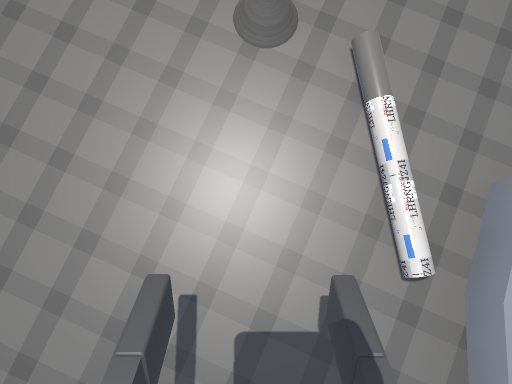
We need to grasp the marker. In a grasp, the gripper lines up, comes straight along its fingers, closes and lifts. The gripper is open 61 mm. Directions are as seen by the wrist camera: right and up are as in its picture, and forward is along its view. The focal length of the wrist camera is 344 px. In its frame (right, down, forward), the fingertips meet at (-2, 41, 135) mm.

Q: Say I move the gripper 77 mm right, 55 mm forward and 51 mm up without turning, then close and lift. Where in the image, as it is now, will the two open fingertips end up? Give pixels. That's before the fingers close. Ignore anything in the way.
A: (335, 174) and (445, 175)

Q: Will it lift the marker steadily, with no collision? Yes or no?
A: Yes

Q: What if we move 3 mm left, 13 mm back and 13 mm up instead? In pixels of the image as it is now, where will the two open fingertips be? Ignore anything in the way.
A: (157, 269) and (328, 271)

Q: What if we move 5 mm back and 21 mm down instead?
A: (170, 355) and (330, 355)

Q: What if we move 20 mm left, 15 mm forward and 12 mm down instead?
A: (136, 313) and (276, 313)

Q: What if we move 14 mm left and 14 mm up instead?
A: (136, 260) and (291, 261)
